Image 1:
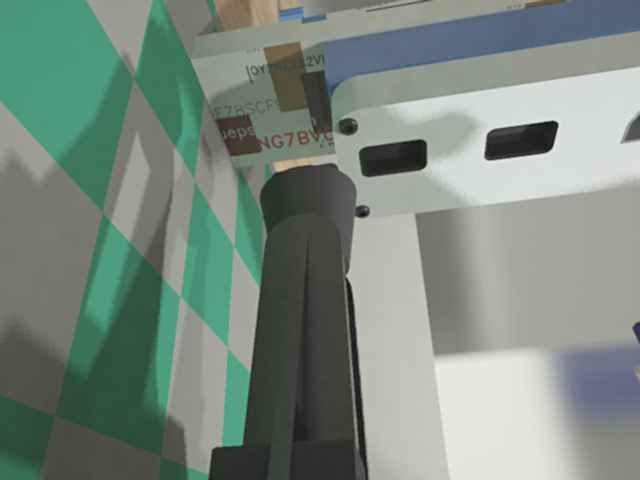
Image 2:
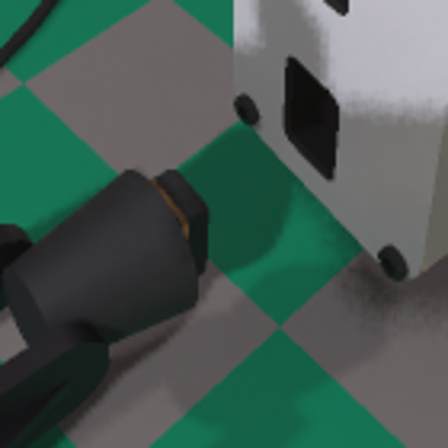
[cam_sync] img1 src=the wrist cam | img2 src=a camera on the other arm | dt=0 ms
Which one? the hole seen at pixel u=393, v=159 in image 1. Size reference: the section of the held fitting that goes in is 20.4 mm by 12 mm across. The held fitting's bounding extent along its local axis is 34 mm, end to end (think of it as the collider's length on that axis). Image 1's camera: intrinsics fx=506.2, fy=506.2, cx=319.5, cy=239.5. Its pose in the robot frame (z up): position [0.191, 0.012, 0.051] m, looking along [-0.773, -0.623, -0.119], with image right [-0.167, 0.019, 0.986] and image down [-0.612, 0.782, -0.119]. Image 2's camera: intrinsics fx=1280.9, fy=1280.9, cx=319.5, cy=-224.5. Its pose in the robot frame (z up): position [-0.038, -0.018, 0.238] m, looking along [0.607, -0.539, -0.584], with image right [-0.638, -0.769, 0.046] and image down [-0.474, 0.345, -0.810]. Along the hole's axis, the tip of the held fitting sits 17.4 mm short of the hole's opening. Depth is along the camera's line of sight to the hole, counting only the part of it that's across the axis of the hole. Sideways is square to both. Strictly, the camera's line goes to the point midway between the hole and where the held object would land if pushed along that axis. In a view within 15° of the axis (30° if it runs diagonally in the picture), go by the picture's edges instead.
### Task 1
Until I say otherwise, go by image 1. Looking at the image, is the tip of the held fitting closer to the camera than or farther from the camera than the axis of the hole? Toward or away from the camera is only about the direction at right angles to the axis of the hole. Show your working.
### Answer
Image 1: tip at (307, 180), hole at (393, 159)
Image 2: tip at (190, 219), hole at (310, 119)
Let g be the gap along the axis, d the offset away from image 1's camera, and s the offset to the right in image 1
s ≈ -28.2 mm
In image 1 it looks 1.7 mm out along the axis: 0.68 g + 0.72 d + 0.09 s = 1.7
In image 2 it looks 28.5 mm out along the axis: 0.9 g - 0.2 d - 0.38 s = 28.5
Solving: g = 17.4 mm, d = -10.6 mm
=> closer
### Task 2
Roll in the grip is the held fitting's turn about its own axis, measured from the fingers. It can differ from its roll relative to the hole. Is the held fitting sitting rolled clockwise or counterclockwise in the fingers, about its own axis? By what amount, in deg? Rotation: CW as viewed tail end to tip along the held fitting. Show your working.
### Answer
Across its tip, its midline runs from (276, 185) to (338, 175)
Square in the fingers, that would run from (276, 185) to (338, 175)
So it's rolled about 0°
=> 0°
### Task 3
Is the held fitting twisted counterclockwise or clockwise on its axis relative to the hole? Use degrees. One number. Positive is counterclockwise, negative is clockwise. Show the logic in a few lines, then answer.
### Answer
Across its tip, its midline runs from (276, 185) to (338, 175)
Matched to the hole, that would run from (276, 185) to (338, 175)
So it's rolled about 0°
=> 0
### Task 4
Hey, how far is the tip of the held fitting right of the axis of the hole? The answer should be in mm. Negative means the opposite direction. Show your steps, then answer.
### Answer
Tip at (307, 180), hole at (393, 159)
Gap along the axis ≈ 17.4 mm
Pushed straight in, it lands at (307, 143)
Its miss has a component of 84.5 px left
Scale that way ≈ 2.99 px/mm
Offset = 84.5 / 2.99 = 28.3 mm
=> -28.3
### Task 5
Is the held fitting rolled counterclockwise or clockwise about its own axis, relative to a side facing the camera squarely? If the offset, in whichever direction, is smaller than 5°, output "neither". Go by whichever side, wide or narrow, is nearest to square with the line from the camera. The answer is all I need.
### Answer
counterclockwise
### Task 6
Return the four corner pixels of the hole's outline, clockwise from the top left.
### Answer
(360, 149), (424, 140), (424, 168), (364, 176)
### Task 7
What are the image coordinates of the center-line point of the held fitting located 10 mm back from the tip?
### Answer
(308, 204)
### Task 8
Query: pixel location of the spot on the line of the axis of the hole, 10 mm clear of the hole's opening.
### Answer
(396, 179)
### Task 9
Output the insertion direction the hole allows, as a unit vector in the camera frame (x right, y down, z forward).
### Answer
[-0.02, -0.78, 0.62]
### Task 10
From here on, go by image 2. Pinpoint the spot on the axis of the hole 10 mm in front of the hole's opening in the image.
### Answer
(265, 147)
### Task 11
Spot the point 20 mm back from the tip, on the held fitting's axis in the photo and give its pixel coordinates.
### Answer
(97, 276)
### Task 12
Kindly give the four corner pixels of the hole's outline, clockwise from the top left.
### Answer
(289, 56), (336, 102), (330, 180), (286, 134)
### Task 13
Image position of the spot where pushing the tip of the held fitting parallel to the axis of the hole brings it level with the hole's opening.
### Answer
(264, 171)
